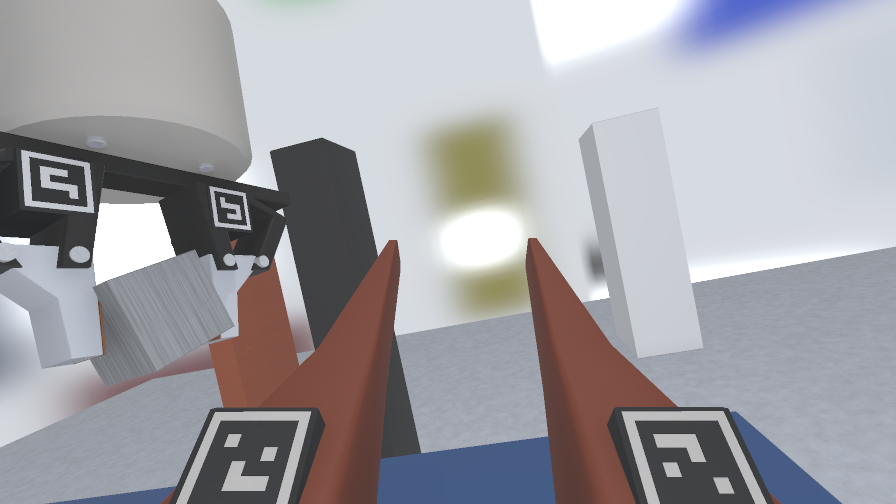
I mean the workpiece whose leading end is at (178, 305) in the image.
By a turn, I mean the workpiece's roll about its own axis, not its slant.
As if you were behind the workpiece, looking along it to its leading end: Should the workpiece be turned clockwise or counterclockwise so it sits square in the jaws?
Counterclockwise
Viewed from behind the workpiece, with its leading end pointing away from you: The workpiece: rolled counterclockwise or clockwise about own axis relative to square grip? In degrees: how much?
Clockwise, 21°
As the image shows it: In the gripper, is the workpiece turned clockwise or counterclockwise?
Counterclockwise
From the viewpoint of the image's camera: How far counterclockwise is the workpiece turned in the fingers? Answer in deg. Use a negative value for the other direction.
21
